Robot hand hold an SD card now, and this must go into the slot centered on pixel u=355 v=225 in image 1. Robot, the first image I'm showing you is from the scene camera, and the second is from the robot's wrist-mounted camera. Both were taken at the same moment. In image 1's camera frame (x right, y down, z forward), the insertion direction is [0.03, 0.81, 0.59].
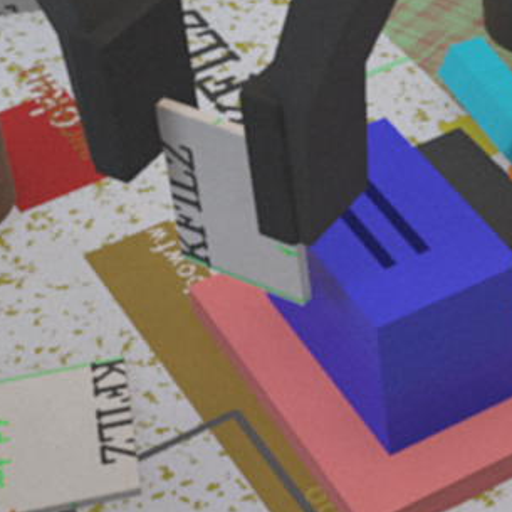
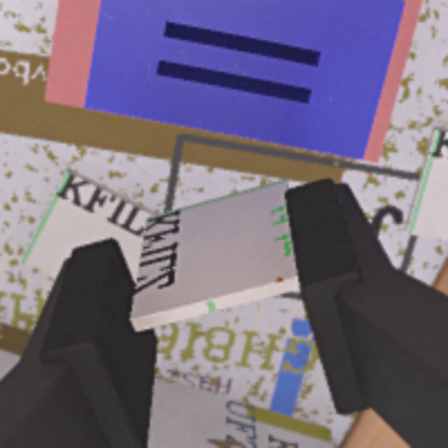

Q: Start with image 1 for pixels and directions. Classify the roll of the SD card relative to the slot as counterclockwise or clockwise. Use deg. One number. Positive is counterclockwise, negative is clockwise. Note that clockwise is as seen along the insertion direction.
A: 28
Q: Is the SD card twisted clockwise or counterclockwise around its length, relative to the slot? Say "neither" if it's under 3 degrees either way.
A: Counterclockwise
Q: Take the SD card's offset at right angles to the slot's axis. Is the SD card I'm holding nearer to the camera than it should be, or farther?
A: It's nearer than it should be.
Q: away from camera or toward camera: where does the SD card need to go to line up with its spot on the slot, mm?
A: away from camera, 9 mm
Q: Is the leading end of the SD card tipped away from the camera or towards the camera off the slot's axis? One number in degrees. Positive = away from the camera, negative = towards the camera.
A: 0
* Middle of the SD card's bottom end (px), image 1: [246, 278]
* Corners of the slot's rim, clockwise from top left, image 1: [315, 188], [328, 183], [398, 263], [384, 269]
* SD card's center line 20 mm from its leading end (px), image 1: [231, 183]
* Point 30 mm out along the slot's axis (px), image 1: [340, 81]
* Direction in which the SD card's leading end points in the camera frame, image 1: [0.03, 0.81, 0.59]
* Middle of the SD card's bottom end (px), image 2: [218, 203]
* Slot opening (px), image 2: [234, 81]
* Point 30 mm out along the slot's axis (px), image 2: [238, 152]
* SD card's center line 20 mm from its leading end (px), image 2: [218, 261]
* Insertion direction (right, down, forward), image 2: [0.00, -0.40, 0.91]
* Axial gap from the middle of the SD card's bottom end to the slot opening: 0 mm
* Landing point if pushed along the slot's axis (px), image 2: [218, 202]
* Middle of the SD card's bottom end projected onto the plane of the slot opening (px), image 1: [246, 279]
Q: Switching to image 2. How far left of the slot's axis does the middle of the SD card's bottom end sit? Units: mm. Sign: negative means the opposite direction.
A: 3
